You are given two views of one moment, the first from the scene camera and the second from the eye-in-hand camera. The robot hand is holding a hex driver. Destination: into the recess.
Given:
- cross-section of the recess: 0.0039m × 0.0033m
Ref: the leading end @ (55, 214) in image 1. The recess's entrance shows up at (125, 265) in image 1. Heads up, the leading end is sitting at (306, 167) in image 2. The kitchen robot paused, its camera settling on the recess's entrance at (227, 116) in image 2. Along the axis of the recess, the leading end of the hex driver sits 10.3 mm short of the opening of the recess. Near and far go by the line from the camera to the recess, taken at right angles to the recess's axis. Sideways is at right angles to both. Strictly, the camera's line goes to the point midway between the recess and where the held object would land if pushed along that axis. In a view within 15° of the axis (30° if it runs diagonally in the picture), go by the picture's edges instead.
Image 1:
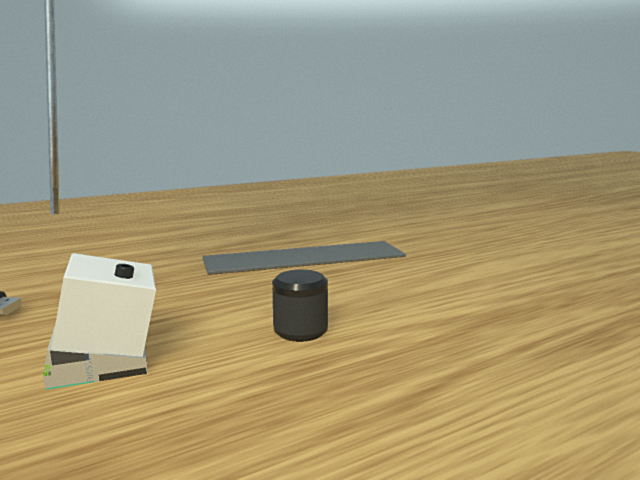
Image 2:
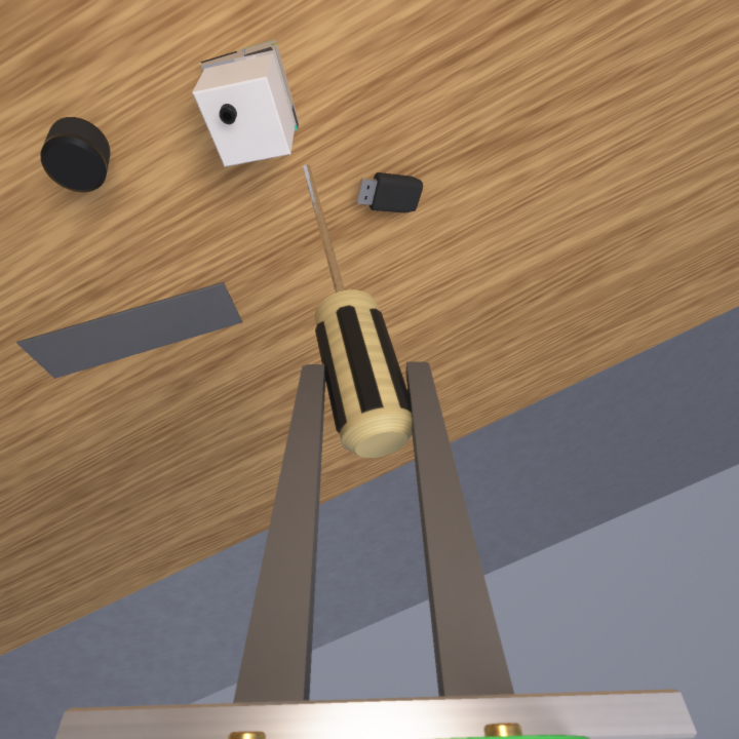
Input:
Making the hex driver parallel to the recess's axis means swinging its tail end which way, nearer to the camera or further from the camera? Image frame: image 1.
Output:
Nearer
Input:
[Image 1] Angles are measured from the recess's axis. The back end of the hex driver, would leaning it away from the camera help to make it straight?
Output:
No
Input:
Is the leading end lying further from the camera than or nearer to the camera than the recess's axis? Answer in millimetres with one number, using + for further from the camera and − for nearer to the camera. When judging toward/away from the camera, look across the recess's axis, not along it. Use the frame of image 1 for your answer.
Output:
+21.7
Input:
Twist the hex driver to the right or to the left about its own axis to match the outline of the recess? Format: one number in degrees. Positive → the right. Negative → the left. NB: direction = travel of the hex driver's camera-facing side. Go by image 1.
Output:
+9
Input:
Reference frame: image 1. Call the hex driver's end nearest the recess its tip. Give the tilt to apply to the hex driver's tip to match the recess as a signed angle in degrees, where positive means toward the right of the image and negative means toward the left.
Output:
-10°
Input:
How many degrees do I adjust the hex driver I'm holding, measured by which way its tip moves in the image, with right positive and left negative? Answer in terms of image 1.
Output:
-10°
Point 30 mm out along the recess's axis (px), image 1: (140, 186)
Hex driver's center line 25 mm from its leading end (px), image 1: (53, 147)
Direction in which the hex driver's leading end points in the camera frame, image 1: [-0.04, 0.99, 0.14]
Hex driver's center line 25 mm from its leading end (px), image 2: (316, 202)
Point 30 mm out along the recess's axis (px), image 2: (213, 152)
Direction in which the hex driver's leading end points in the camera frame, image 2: [-0.23, -0.79, 0.56]
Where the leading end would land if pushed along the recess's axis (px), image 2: (307, 155)
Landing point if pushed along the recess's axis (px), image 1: (50, 239)
